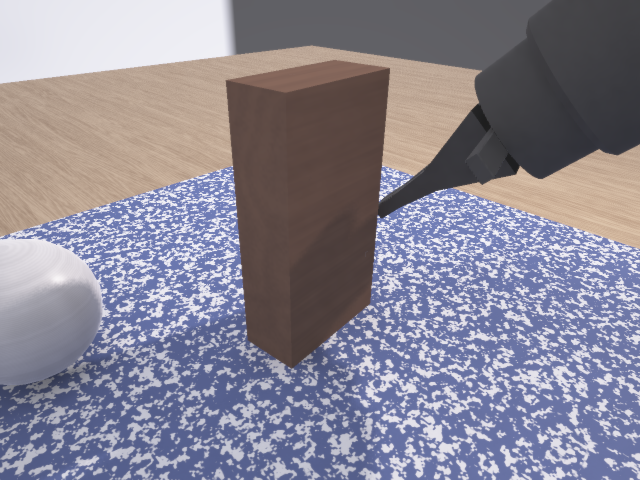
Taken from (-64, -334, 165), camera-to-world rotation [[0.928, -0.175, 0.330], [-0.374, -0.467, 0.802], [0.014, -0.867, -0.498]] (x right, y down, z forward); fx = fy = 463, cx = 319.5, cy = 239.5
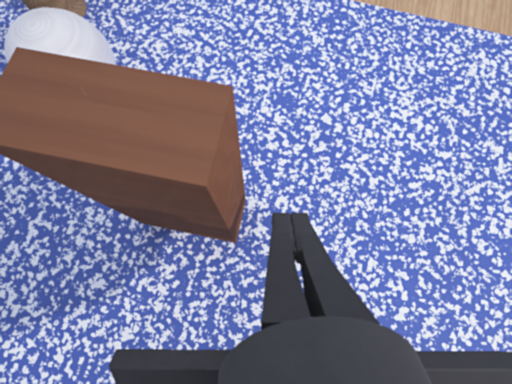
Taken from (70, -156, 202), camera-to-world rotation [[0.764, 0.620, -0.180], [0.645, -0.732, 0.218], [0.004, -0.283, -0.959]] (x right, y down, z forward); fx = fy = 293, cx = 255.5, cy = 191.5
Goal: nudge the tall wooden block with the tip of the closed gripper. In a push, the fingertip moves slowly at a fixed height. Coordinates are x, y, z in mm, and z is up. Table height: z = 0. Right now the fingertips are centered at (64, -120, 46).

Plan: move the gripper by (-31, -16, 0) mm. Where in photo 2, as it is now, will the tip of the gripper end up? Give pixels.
(227, 204)

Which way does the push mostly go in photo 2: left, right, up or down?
left

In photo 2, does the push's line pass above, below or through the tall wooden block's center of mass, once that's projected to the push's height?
Through it

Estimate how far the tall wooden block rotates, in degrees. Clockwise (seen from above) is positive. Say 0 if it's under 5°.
0
